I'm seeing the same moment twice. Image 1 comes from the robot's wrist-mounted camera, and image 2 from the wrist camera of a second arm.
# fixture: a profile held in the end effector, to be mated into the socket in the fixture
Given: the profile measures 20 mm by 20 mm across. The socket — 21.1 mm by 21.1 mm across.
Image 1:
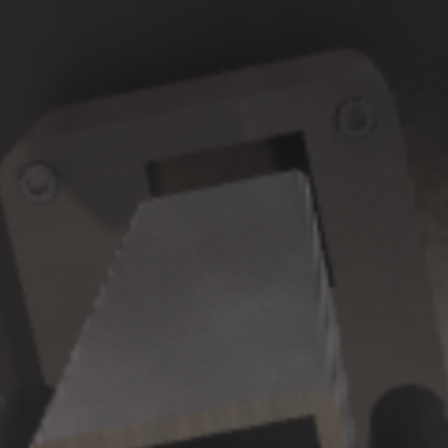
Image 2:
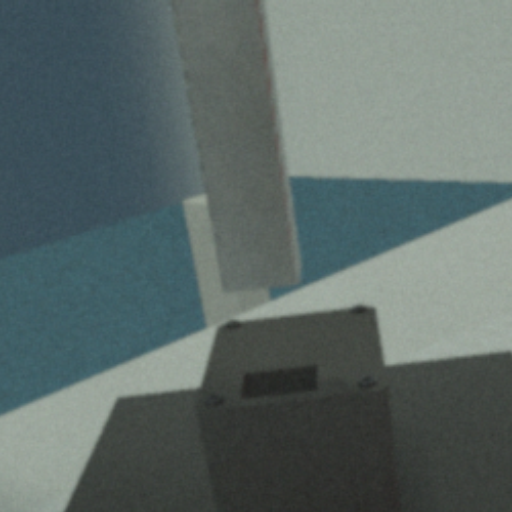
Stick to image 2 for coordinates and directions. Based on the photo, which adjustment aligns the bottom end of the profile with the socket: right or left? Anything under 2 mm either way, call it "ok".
ok

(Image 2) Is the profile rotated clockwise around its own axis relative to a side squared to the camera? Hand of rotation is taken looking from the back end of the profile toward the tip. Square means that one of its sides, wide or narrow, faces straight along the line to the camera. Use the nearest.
Yes

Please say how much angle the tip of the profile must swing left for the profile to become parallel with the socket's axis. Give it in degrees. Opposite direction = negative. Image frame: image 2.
0
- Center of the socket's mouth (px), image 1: [239, 224]
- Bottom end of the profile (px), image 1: [237, 269]
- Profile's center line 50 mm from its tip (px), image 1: [227, 378]
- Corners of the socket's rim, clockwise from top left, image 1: [143, 162], [303, 129], [334, 286], [178, 317]
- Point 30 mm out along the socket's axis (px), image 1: [236, 272]
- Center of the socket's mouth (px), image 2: [279, 381]
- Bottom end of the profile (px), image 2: [262, 278]
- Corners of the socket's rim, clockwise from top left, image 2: [244, 373], [317, 364], [316, 390], [239, 399]
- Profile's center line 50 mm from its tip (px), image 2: [229, 65]
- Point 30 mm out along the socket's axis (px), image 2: [262, 272]
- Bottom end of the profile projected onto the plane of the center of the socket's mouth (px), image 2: [279, 381]
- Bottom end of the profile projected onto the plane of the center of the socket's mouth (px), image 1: [240, 224]
